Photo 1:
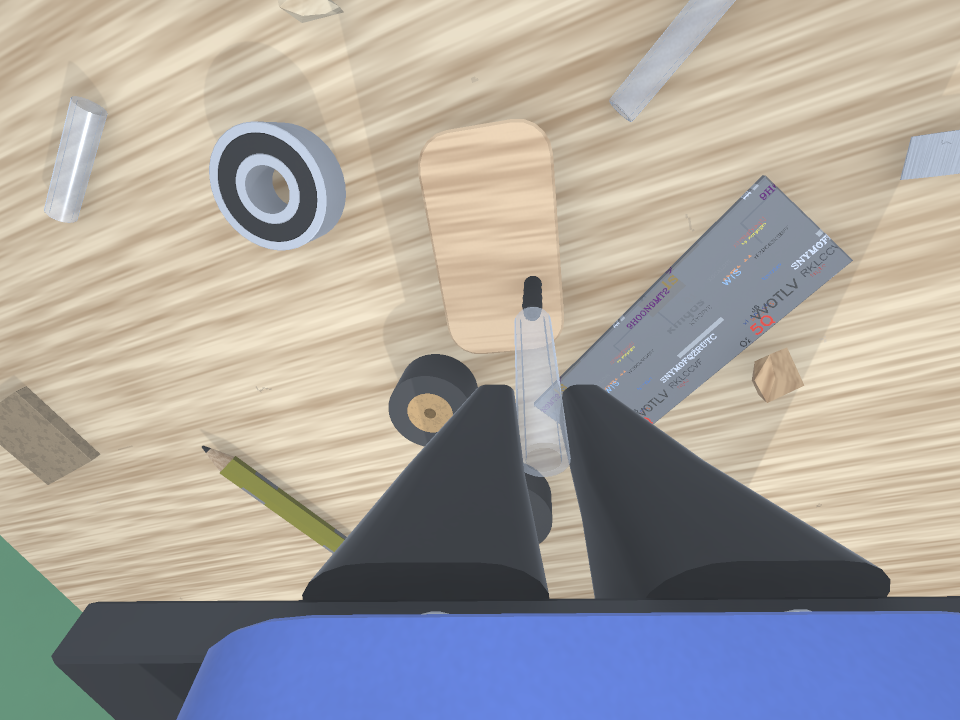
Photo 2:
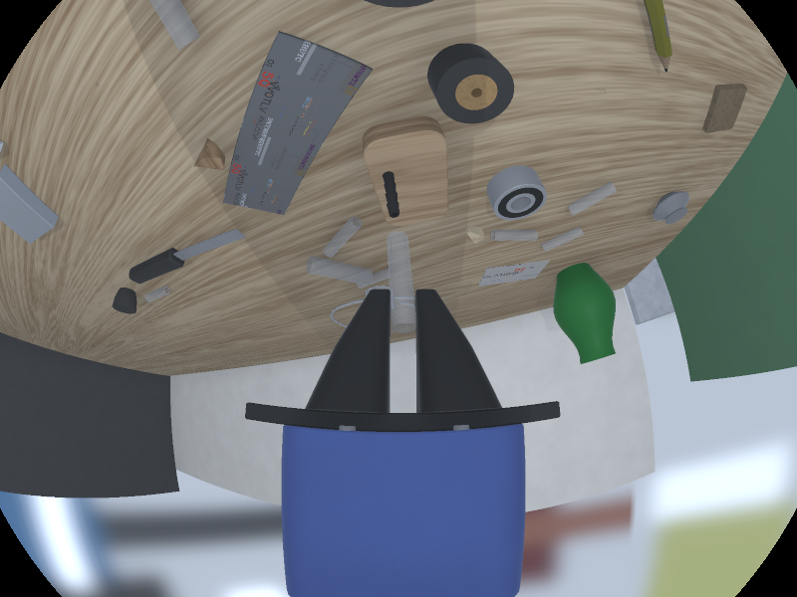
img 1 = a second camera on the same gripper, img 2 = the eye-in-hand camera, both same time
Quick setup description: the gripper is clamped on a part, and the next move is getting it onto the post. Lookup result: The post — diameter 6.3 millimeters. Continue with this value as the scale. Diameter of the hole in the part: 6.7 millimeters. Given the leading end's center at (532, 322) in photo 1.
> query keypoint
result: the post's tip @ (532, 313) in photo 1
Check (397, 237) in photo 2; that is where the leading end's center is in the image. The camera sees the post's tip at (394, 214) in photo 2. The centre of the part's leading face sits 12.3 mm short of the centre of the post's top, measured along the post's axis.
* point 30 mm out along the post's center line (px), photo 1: (531, 359)
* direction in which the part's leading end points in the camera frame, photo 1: [0.05, -0.61, 0.79]

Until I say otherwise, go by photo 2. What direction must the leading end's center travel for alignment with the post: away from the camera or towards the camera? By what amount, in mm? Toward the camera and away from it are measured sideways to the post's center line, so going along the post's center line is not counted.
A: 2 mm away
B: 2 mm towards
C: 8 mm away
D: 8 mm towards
B

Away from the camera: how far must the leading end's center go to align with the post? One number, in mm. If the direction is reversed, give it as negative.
-2
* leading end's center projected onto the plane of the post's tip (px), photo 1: (532, 306)
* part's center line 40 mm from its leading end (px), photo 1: (541, 432)

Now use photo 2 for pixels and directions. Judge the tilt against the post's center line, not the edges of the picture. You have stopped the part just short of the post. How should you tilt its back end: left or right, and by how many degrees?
Right, 2.8°

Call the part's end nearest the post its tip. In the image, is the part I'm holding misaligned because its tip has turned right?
Yes
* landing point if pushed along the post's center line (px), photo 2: (394, 217)

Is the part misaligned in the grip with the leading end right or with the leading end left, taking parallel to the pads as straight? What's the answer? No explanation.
left
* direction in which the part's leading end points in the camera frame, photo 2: [-0.06, -0.85, 0.52]

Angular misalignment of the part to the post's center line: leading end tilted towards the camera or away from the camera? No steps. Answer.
away

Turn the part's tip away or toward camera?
toward
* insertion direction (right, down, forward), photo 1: [0.11, -0.45, 0.89]
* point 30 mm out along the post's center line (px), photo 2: (402, 268)

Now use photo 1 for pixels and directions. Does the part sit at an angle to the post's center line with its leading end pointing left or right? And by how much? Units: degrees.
left, 3.1 degrees

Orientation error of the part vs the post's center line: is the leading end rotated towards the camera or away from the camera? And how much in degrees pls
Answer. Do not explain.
towards, 10.8 degrees

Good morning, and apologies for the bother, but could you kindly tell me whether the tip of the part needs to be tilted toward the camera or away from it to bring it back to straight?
Away
